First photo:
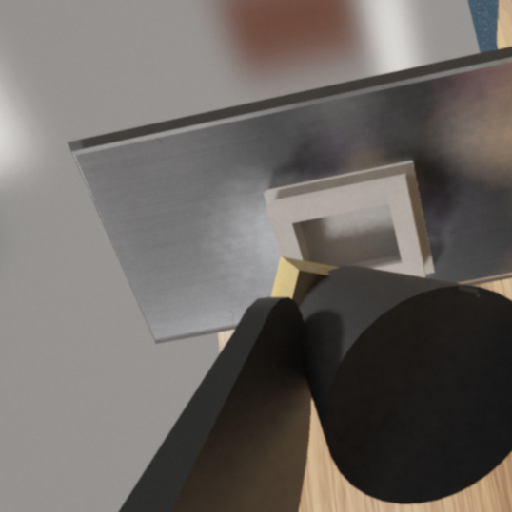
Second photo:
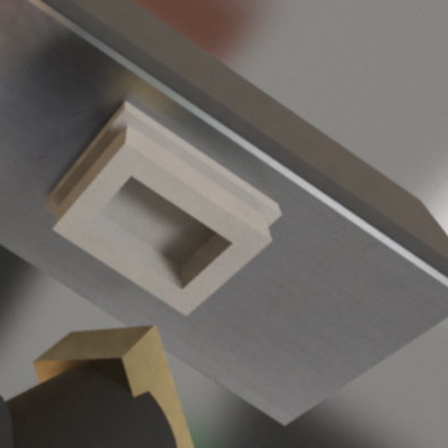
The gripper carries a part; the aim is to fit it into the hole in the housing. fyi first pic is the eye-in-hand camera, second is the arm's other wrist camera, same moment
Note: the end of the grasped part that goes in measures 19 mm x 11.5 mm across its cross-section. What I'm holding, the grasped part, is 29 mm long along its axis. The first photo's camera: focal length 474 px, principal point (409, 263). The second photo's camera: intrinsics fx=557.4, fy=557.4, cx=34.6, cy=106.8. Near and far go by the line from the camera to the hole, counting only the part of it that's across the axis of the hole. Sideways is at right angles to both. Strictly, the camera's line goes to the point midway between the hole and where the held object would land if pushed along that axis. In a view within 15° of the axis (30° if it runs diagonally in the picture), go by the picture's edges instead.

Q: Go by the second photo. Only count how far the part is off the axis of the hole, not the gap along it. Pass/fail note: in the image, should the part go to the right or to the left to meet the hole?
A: To the right

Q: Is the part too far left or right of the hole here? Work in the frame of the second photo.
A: left

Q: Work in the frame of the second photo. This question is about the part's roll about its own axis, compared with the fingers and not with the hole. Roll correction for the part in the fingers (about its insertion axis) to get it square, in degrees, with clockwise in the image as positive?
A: -18°

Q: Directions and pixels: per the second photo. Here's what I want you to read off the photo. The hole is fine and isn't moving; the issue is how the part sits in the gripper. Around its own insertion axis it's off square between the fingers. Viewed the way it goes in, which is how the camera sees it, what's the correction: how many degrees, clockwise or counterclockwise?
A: 18 degrees counterclockwise

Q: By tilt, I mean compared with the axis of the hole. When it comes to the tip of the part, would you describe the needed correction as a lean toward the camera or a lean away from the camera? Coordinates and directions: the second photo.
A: Toward

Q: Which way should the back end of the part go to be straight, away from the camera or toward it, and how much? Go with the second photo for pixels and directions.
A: Away from the camera, 19 degrees.

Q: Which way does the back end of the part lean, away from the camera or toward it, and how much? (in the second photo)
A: Toward the camera, 19 degrees.

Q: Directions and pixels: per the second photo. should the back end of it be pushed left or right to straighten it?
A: right

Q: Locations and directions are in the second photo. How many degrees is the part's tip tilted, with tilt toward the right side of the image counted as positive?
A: 23°

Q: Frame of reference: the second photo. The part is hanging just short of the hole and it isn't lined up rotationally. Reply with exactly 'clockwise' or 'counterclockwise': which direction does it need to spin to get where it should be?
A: counterclockwise

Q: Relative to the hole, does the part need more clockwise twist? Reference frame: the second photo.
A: No.

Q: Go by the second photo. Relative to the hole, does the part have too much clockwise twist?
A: Yes.

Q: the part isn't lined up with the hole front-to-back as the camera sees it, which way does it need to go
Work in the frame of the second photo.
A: back, away from the camera

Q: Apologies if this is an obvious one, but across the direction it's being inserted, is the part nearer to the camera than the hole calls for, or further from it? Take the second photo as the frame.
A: nearer
